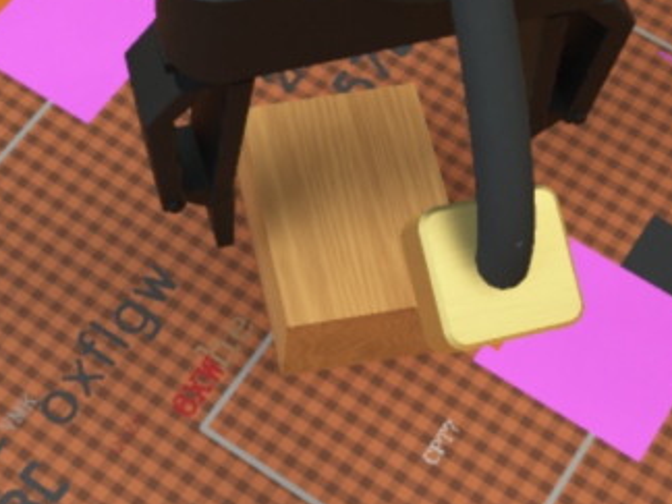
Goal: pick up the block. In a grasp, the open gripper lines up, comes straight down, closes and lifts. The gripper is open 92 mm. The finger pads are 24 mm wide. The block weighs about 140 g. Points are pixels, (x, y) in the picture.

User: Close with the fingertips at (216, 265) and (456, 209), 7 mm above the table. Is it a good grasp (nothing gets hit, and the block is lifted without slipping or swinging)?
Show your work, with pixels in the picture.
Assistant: Way in: clear.
The fingers overlap it by 35 mm from their tips.
Width at the pads: 65 mm
Once gripped, the pads press on it head-on.
Weight: about 140 g
Center of mass: (348, 228), 5 mm horizontally from the middle of where it's gripped
The pads can hold that.
Answer: Yes
